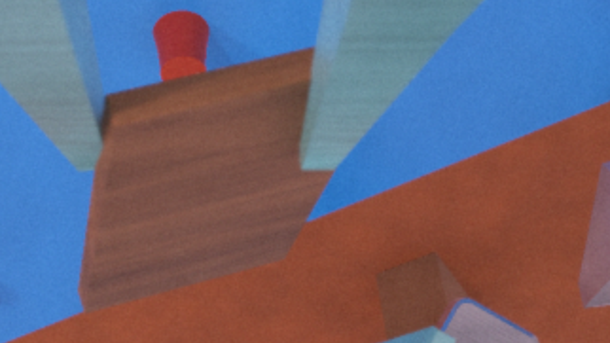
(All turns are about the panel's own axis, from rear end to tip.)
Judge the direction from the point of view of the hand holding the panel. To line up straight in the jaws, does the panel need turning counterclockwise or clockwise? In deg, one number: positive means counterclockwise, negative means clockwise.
-18.1
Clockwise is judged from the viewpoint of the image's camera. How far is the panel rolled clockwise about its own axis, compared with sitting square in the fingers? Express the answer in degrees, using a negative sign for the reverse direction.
-18.1
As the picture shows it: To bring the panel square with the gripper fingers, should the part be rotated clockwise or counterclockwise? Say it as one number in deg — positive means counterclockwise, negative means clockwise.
-18.1
